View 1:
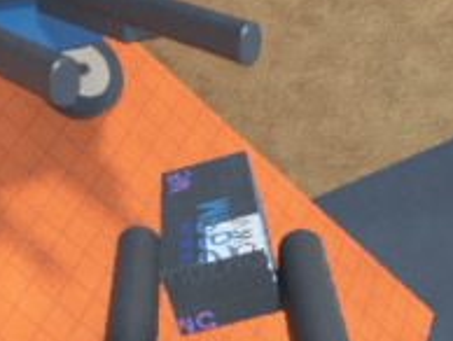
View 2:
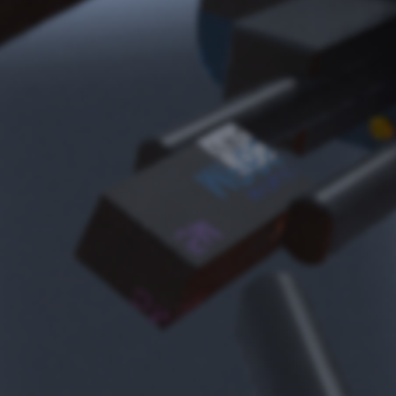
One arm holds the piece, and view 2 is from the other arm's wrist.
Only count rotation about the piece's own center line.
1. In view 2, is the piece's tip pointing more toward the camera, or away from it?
toward
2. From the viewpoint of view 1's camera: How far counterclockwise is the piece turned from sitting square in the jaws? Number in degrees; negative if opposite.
18
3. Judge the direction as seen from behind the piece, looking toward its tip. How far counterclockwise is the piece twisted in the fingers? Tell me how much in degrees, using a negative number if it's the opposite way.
18
